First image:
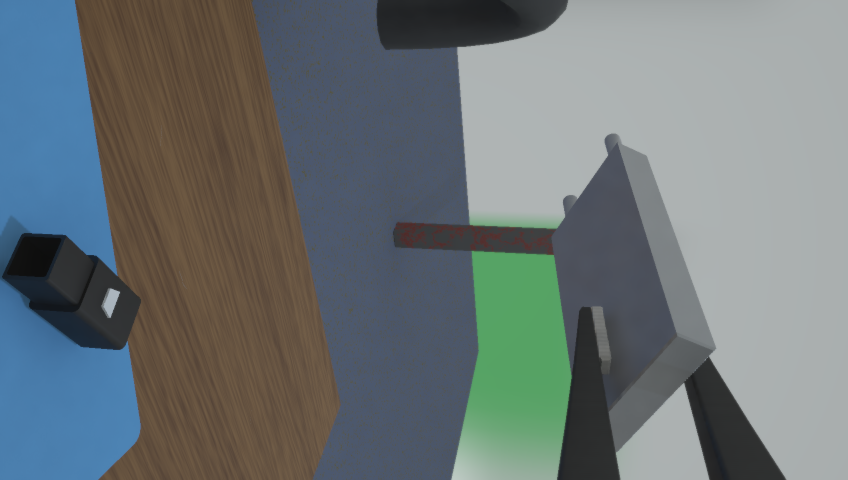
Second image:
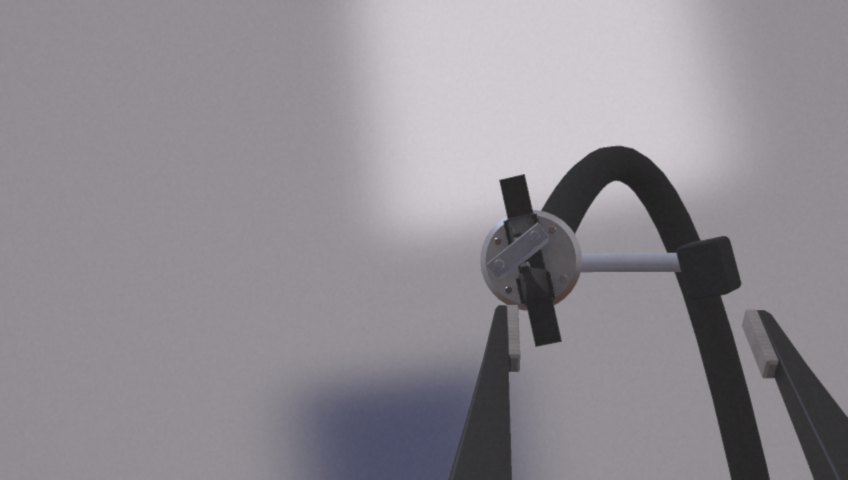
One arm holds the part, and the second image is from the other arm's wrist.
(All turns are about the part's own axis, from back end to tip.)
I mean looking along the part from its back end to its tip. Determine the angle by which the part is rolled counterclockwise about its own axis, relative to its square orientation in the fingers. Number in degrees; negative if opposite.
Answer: -27

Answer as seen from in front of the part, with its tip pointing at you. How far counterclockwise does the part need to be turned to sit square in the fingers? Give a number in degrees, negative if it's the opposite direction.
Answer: -27

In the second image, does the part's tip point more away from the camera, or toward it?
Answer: Toward
